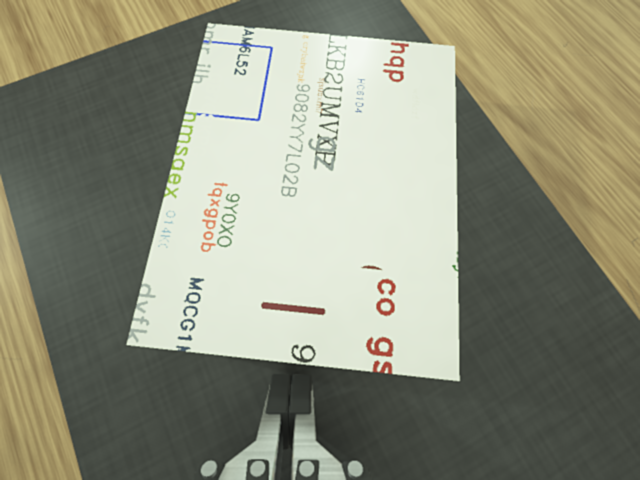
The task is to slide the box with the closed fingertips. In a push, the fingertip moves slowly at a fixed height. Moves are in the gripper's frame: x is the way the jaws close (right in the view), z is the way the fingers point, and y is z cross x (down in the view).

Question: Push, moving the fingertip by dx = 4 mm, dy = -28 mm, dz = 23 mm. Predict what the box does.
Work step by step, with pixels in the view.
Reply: The push goes from (292, 392) to (303, 308).
In the view, it goes mostly up.
The center of mass is at (314, 191). Projected to the push's height, it's at (314, 197).
The push's line passes through the center of mass.
Pushing up, through the center of mass, slides it with almost no turn.
Answer: It slides along with almost no turn.
